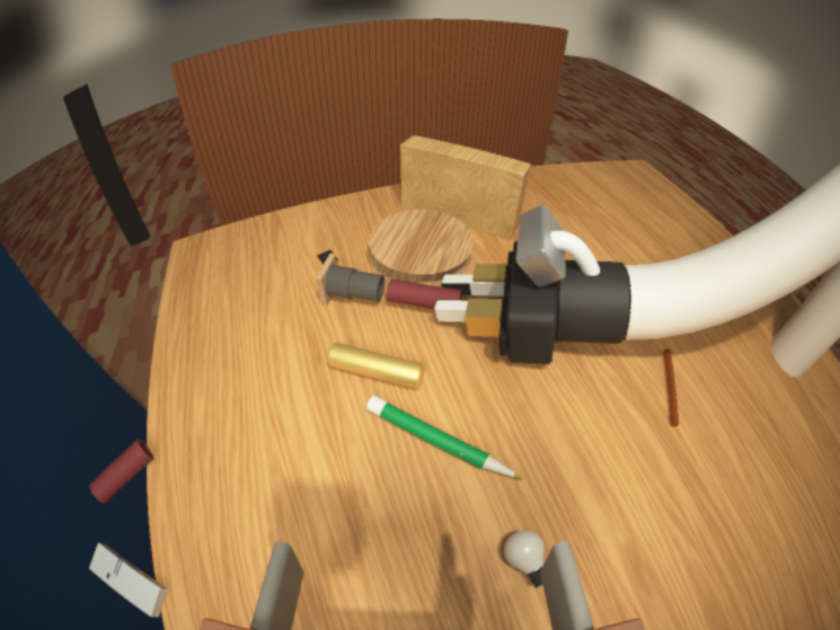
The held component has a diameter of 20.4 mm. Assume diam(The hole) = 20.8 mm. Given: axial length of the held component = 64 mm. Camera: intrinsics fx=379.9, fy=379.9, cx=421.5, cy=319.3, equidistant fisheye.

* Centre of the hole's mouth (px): (380,288)
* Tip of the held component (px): (389,289)
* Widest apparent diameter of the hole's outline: 23 px
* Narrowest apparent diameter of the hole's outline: 6 px
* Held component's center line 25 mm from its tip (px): (416,294)
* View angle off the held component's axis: 76 deg
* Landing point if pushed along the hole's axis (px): (381,288)

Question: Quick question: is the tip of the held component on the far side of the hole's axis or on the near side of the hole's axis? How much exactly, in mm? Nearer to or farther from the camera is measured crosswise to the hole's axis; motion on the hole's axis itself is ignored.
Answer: Hard to tell from this view: somewhere between 15 mm to the near side and 5 mm to the far side. A closer look or another angle would help.
